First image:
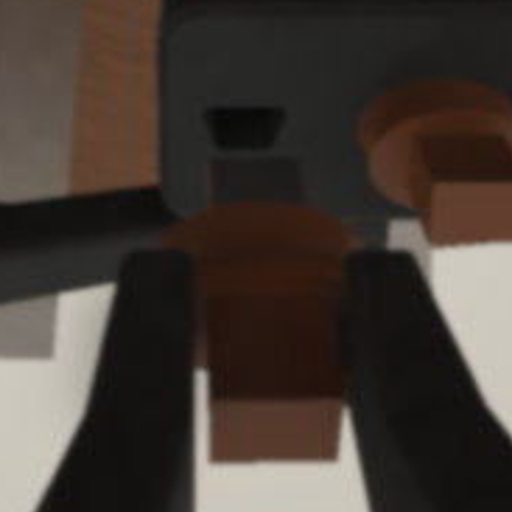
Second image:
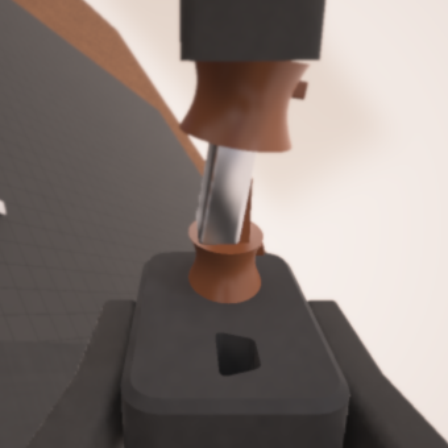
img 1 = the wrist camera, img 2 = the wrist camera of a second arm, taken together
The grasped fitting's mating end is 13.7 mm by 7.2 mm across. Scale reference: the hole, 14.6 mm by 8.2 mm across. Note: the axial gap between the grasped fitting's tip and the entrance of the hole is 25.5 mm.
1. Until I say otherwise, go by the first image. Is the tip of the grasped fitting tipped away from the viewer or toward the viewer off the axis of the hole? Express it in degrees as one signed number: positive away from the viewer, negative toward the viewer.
-8
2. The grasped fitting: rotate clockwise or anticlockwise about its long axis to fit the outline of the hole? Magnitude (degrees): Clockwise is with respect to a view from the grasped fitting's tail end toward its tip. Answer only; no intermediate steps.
0°
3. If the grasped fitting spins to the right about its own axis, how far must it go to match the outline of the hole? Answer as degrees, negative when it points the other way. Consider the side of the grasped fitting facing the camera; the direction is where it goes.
0
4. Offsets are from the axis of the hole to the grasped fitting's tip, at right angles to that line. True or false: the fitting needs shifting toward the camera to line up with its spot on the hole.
False
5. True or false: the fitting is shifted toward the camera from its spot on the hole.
True
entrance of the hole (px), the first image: [244, 128]
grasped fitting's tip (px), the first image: [252, 175]
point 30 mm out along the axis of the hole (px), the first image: [254, 219]
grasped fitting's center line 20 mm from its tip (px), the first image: [260, 268]
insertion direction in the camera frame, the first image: [-0.01, -0.41, 0.91]
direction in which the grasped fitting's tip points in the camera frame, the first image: [-0.02, -0.54, 0.84]
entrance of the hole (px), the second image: [237, 352]
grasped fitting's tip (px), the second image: [216, 233]
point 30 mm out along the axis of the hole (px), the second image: [243, 208]
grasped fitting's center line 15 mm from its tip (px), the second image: [231, 151]
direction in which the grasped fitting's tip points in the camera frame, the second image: [-0.15, 0.93, 0.34]
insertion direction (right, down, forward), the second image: [0.00, 0.94, 0.34]
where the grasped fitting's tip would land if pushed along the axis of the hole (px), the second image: [213, 353]
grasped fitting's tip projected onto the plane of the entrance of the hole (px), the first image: [244, 103]
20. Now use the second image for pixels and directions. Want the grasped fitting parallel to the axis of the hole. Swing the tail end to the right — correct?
no
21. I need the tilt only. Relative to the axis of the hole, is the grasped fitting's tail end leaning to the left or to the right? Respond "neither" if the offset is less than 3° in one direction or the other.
right
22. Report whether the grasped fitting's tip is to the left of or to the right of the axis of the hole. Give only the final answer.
left
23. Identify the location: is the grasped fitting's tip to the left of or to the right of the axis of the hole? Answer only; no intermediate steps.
left
